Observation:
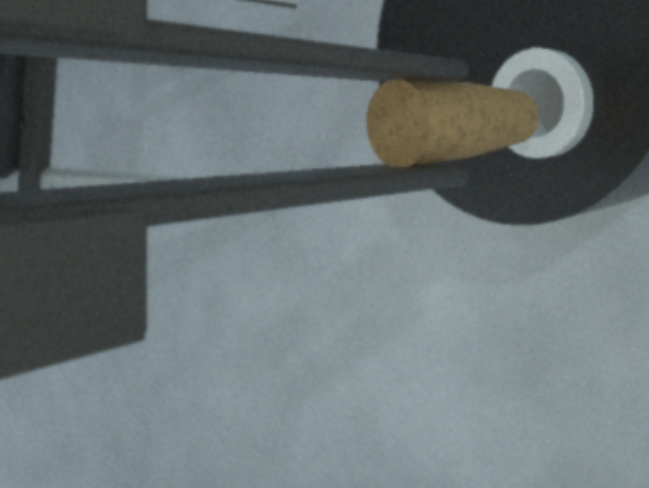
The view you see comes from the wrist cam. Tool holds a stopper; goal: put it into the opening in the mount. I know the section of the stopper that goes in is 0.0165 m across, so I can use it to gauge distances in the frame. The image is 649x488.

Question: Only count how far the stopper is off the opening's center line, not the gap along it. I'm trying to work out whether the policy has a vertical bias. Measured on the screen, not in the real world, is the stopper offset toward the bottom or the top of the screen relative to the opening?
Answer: Bottom
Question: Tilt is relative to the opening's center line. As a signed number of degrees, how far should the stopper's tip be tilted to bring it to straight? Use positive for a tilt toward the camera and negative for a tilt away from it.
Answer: -3°
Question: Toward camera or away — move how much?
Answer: 1.1 mm toward the camera.
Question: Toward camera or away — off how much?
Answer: 1.1 mm away from the camera.
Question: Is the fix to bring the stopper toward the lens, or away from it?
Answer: Toward the lens, 1.1 mm.
